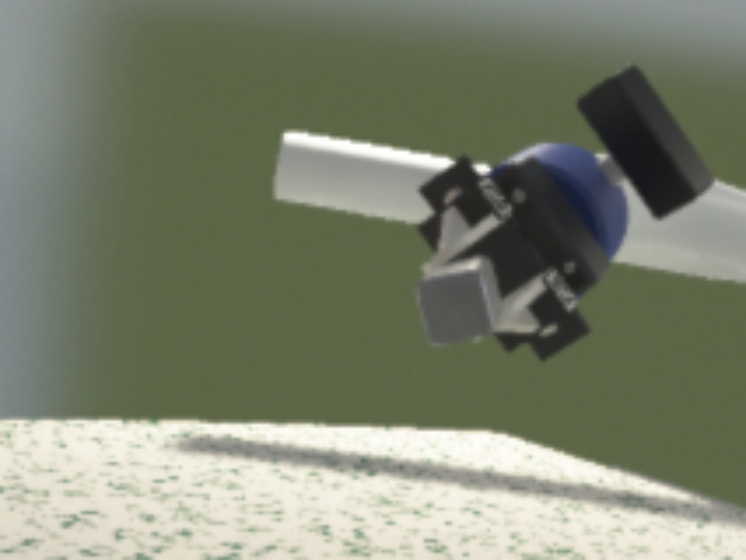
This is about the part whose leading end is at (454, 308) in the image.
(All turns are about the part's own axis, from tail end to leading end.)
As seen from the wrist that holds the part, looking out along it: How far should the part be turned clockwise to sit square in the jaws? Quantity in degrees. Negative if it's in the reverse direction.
+23

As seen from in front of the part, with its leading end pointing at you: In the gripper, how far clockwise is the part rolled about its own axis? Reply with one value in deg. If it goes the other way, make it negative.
+23
